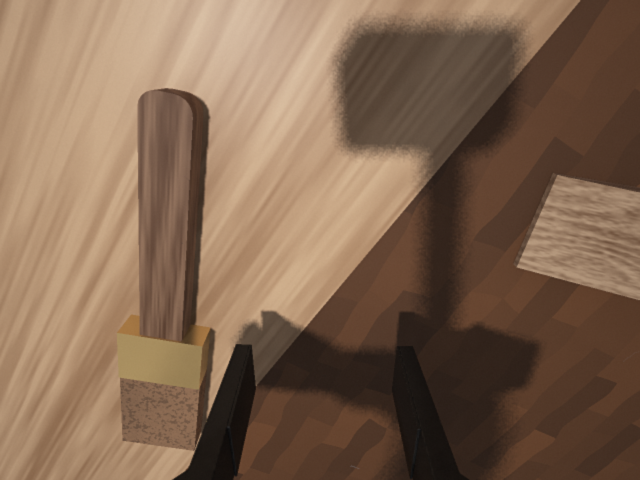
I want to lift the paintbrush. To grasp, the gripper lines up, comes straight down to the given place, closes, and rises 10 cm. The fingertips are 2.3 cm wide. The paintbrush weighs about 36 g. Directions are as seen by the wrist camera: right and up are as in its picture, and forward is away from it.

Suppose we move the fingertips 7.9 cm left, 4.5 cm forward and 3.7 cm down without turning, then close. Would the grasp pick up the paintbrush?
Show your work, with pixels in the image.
Open fingertips: (116, 408) and (223, 410)
Their height above the table: 0.4 cm
Way in: clear.
The fingers overlap it by 0.8 cm from their tips.
Width at the pads: 4.0 cm
Once gripped, the pads press on it about 5° from head-on.
Weight: about 36 g
Center of mass: (166, 326), 5.6 cm horizontally from the middle of where it's gripped
The pads can hold that.
Answer: Yes.

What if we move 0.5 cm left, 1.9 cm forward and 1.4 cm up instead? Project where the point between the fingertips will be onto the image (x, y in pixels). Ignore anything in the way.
(312, 322)

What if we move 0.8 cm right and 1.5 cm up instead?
(345, 330)
